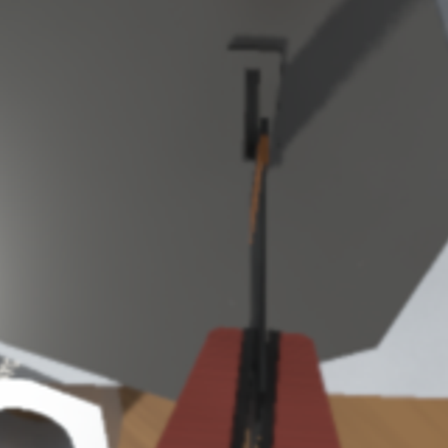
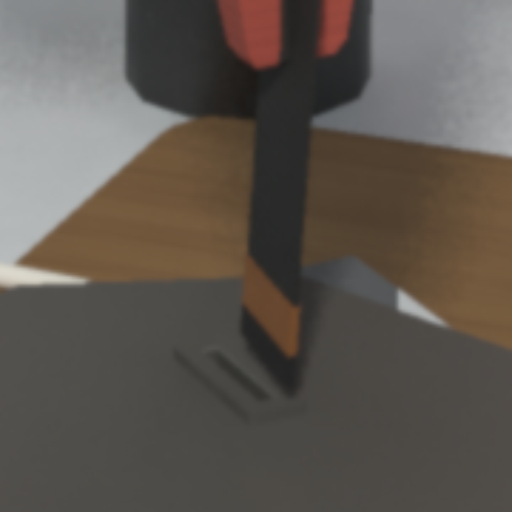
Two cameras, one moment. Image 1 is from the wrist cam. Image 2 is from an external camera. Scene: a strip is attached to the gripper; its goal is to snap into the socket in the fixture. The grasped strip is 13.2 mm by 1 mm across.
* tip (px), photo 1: [259, 158]
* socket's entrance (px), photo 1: [252, 115]
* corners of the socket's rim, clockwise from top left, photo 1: [246, 69], [260, 69], [257, 160], [244, 159]
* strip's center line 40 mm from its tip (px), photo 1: [256, 369]
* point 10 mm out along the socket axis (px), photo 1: [249, 155]
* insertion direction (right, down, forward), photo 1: [0.01, -0.64, 0.76]
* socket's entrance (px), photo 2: [238, 372]
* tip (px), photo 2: [266, 359]
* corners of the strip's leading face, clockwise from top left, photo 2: [239, 333], [247, 331], [293, 387], [285, 388]
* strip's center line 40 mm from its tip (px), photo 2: [289, 30]
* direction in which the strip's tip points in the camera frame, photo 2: [-0.04, 0.92, 0.40]
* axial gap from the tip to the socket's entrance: 3.4 mm
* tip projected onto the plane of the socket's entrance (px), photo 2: [266, 386]
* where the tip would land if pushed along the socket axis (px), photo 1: [260, 145]
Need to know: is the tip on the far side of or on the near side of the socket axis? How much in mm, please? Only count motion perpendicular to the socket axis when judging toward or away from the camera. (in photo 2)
near side, 3.4 mm
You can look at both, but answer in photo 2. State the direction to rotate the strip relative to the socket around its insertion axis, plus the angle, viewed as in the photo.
counterclockwise, 5°
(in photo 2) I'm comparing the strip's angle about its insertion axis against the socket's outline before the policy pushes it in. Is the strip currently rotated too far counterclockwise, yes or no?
No.
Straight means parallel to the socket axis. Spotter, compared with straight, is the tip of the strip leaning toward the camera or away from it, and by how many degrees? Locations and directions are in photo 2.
Away from the camera, 3°
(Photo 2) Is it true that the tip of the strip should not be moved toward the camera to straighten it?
No
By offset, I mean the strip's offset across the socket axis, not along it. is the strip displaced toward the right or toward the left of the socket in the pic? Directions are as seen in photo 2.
toward the right
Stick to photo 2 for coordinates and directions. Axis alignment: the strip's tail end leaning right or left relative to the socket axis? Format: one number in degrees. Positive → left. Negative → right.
-3
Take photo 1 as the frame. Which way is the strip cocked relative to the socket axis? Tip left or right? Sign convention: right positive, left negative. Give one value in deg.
-2
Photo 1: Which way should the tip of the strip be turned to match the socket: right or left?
Right
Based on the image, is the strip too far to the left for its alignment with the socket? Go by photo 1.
No
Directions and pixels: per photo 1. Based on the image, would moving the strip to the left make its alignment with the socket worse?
No
